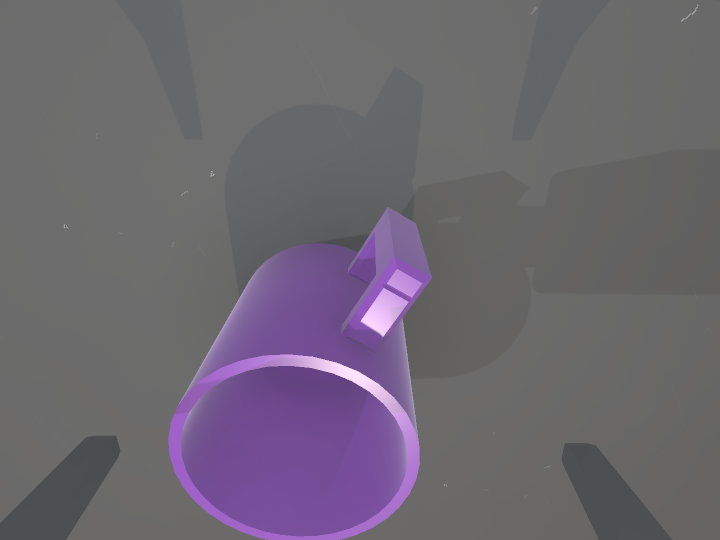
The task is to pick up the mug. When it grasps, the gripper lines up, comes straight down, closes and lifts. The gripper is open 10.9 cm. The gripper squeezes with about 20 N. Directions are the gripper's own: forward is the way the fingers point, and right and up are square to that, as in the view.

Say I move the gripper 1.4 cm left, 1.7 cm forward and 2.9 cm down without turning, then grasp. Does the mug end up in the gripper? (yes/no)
yes

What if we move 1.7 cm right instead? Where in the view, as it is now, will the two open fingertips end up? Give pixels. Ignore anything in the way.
(187, 444) and (634, 451)

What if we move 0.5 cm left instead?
(96, 443) and (540, 450)

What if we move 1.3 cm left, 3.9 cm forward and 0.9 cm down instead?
(144, 375) and (471, 379)

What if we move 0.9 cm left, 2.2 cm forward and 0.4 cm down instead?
(129, 395) and (500, 401)

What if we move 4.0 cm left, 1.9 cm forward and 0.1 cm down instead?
(13, 393) and (393, 398)

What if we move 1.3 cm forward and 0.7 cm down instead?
(147, 427) and (539, 434)

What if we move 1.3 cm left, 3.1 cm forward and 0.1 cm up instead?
(127, 364) and (483, 369)

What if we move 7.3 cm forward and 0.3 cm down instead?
(213, 310) and (489, 313)
